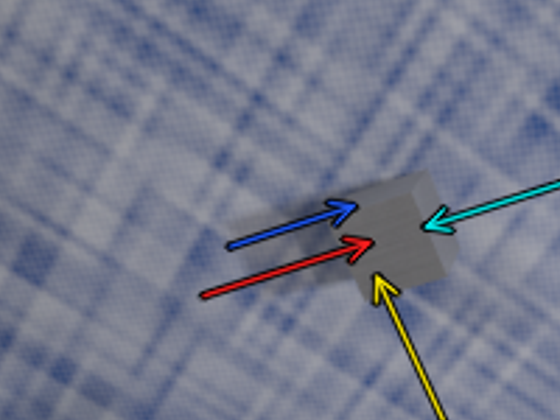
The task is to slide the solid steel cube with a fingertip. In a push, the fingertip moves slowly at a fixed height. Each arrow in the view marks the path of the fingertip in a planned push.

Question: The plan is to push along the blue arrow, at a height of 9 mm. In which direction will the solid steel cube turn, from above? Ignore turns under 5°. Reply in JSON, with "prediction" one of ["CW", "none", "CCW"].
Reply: {"prediction": "CW"}
